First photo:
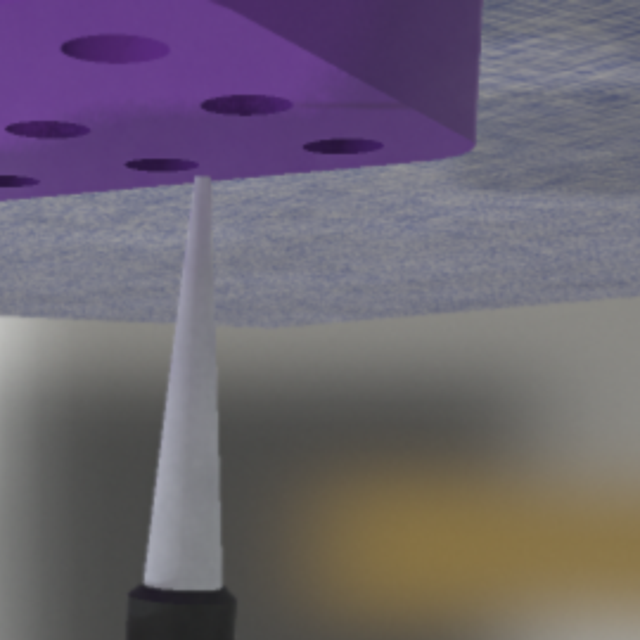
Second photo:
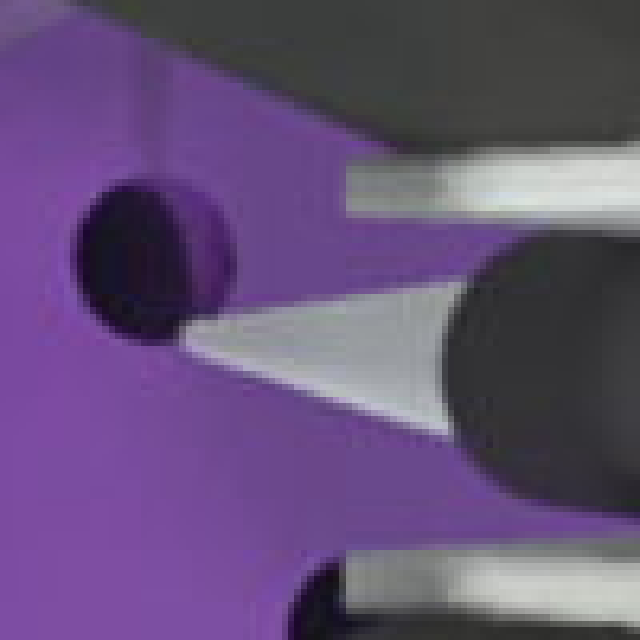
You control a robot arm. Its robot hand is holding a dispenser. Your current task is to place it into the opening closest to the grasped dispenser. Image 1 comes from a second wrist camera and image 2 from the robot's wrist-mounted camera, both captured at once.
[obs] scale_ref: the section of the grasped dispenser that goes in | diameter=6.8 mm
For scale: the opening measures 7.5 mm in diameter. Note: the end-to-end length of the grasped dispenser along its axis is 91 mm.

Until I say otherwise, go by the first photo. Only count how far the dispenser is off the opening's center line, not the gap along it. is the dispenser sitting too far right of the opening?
no
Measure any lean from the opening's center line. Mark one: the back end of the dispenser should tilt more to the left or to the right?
right
